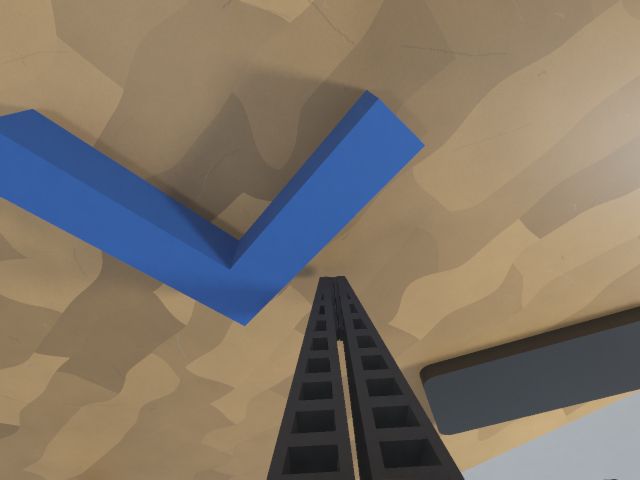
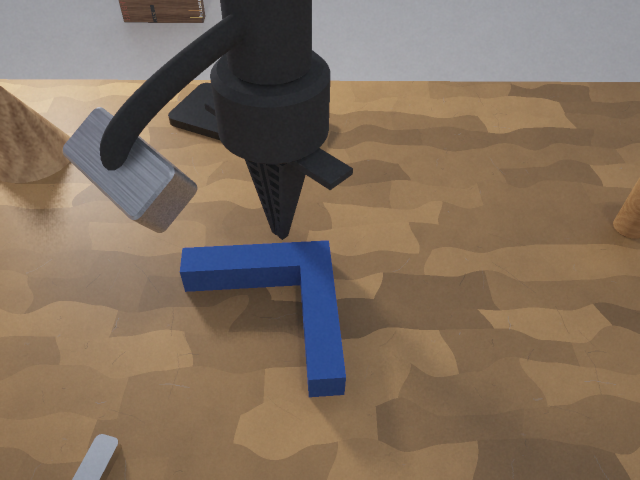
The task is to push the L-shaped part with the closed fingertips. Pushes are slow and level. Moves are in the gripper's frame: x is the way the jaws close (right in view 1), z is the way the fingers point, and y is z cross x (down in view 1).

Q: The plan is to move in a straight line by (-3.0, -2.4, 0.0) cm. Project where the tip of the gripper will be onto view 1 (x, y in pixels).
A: (265, 241)

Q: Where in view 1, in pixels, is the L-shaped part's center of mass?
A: (221, 217)

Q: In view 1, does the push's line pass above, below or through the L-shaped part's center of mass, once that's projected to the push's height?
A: Through it

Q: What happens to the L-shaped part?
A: It slides along with almost no turn.

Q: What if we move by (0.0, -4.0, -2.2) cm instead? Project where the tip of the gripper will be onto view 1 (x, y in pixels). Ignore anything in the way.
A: (337, 232)

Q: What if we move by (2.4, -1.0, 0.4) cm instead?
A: (380, 258)

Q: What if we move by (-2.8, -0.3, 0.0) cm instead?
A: (272, 279)
